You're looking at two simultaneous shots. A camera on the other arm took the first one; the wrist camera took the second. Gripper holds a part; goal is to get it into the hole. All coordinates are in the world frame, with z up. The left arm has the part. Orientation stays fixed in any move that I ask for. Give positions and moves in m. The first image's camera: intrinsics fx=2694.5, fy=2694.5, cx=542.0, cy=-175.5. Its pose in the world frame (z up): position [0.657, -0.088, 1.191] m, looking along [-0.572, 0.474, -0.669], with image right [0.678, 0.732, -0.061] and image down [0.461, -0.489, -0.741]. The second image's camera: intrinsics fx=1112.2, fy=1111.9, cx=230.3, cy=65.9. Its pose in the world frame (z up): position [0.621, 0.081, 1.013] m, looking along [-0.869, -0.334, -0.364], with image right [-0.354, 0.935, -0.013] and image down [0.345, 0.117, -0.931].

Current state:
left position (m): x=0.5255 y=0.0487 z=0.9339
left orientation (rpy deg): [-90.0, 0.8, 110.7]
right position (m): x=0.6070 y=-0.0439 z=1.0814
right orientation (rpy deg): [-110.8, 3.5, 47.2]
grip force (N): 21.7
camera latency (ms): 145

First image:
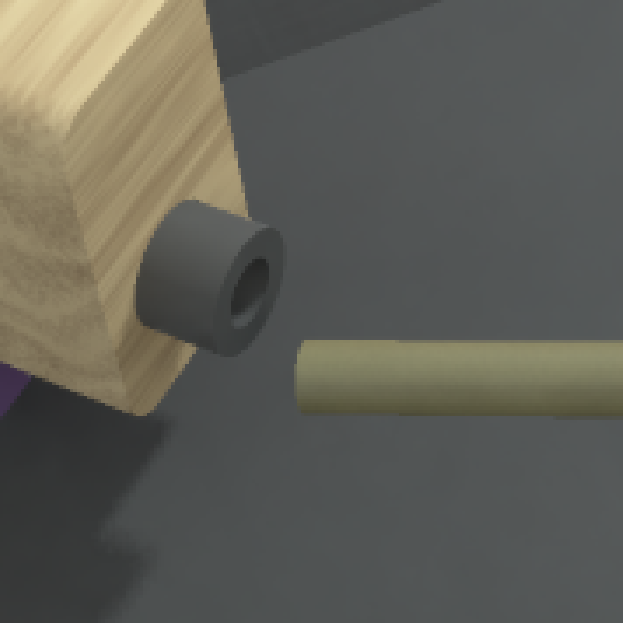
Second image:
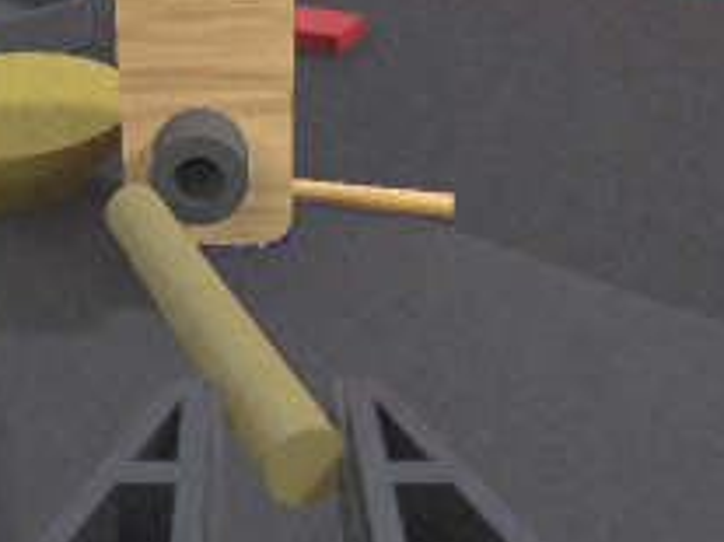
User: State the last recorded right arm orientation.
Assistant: [-110.8, 3.5, 47.2]
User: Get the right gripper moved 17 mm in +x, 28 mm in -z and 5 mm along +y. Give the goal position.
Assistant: x=0.6240 y=-0.0389 z=1.0534
